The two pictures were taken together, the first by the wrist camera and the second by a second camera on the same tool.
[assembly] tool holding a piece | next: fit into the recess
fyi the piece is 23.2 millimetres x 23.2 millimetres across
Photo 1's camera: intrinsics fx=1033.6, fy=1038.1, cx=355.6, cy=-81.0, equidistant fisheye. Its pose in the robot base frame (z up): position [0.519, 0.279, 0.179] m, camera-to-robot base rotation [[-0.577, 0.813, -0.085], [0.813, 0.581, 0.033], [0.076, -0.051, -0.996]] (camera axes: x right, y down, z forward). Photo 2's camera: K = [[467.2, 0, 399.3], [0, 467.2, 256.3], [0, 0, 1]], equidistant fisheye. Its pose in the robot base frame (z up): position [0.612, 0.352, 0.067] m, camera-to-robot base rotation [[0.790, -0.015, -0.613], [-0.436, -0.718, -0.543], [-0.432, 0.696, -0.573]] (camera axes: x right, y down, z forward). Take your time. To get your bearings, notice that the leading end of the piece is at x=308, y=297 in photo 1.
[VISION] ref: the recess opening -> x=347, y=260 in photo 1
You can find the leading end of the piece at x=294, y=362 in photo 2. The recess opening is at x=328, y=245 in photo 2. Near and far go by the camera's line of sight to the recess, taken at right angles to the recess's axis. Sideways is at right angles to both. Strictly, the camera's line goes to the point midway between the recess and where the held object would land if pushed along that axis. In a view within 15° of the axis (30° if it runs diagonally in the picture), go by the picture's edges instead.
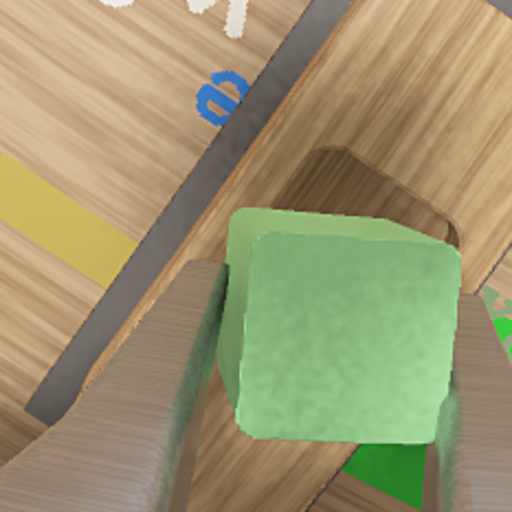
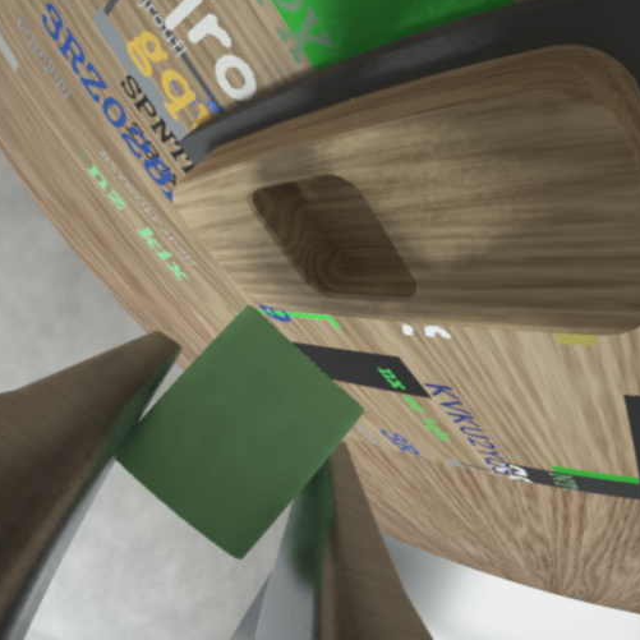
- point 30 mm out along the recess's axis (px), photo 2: x=231, y=379
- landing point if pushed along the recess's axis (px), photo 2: x=356, y=269
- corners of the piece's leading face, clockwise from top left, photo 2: x=249, y=301, x=369, y=412, x=327, y=405, x=236, y=321
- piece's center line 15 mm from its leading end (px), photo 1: x=328, y=318
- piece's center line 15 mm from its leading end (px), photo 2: x=233, y=430

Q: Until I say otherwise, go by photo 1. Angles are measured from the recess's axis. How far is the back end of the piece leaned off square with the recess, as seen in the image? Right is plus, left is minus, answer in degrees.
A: 8.6°

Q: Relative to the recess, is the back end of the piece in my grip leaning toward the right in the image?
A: Yes

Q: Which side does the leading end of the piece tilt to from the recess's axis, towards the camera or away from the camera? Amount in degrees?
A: 6.7° away

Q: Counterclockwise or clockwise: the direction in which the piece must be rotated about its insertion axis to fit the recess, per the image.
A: clockwise
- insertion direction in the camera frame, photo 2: [0.43, -0.70, 0.57]
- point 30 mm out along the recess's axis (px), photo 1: x=363, y=323

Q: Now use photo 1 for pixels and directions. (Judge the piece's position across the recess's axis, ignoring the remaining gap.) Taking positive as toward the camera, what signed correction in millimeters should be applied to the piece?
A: -2 mm

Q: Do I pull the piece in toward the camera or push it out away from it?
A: Push it out away from the camera, 2 mm.
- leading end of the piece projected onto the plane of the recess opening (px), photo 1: x=303, y=255

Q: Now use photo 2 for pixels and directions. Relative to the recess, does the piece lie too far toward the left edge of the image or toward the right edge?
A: It lies too far toward the right edge.

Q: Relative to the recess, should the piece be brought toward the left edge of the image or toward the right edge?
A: It should be brought toward the left edge.

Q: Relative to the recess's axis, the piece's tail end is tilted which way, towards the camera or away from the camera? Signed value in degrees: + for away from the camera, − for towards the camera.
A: 8.0
